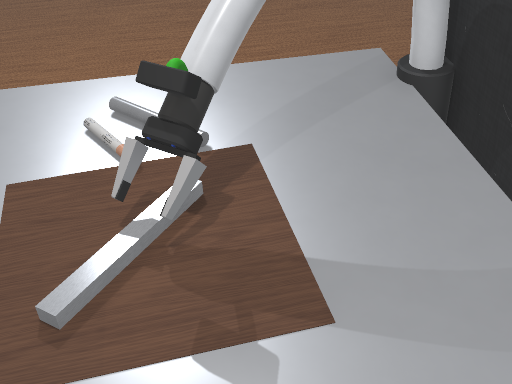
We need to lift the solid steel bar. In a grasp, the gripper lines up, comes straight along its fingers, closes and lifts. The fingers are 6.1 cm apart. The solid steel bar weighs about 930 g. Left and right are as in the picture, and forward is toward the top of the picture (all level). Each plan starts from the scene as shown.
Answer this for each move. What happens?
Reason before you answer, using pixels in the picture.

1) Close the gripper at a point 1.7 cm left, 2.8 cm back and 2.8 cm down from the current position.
Open fingertips: [103, 236] and [146, 254]
Their height above the table: 1.2 cm
Way in: clear.
The fingers overlap it by 1.8 cm from their tips.
Width at the pads: 2.6 cm
Once gripped, the pads press on it head-on.
Weight: about 930 g
Center of mass: [129, 242]
The pads can hold that.
Answer: It's held firmly, and lifts cleanly.

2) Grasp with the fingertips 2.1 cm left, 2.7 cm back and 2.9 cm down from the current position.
Open fingertips: [101, 237] and [143, 255]
Their height above the table: 1.0 cm
Way in: clear.
The fingers overlap it by 2.1 cm from their tips.
Width at the pads: 2.6 cm
Once gripped, the pads press on it head-on.
Weight: about 930 g
Center of mass: [129, 242]
The pads can hold that.
Answer: It's held firmly, and lifts cleanly.

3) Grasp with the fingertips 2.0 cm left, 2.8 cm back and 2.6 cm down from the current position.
Open fingertips: [101, 236] and [143, 254]
Their height above the table: 1.3 cm
Way in: clear.
The fingers overlap it by 1.6 cm from their tips.
Width at the pads: 2.7 cm
Once gripped, the pads press on it head-on.
Weight: about 930 g
Center of mass: [129, 242]
The pads can hold that.
Answer: It's held firmly, and lifts cleanly.
